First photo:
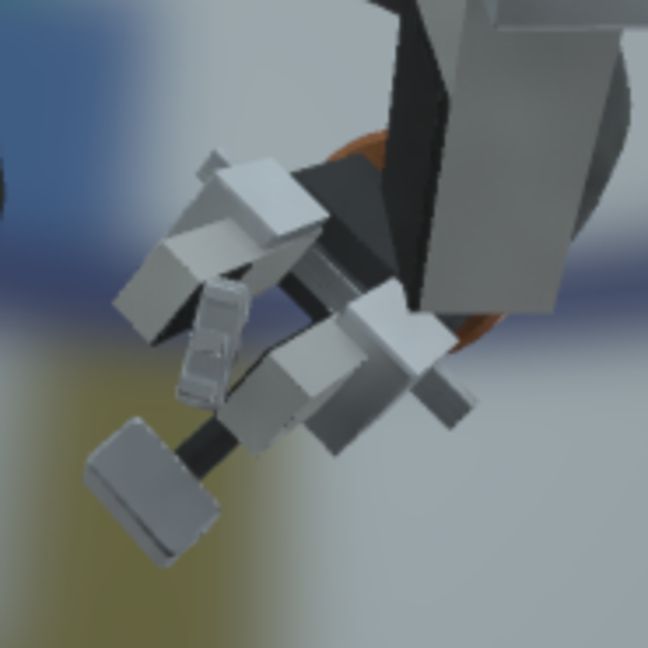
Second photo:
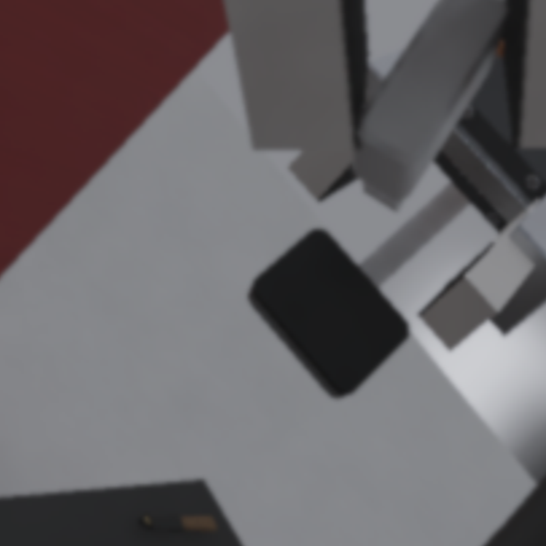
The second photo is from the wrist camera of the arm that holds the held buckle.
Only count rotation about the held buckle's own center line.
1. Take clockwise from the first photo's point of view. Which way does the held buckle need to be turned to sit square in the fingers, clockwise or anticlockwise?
clockwise

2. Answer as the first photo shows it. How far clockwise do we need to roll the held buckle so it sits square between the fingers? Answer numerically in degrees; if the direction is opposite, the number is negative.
31.5

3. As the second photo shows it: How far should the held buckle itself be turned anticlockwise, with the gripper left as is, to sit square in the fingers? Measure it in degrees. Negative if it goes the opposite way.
31.5

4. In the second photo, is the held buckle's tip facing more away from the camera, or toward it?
away
